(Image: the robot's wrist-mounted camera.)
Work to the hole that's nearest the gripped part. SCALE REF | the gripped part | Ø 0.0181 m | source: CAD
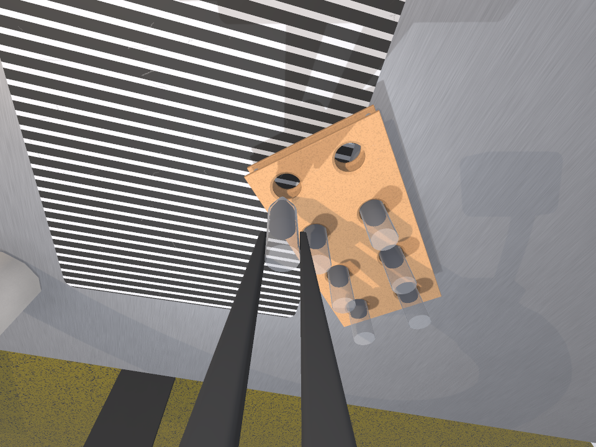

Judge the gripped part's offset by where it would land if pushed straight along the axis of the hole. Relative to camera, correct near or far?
Near

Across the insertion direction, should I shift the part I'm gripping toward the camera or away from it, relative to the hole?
I should shift it toward the camera.

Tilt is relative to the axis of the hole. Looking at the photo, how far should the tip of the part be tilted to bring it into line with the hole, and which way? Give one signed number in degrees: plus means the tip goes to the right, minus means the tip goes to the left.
2°

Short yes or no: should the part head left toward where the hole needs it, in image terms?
No

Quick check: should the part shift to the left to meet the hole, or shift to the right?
It should shift to the right.
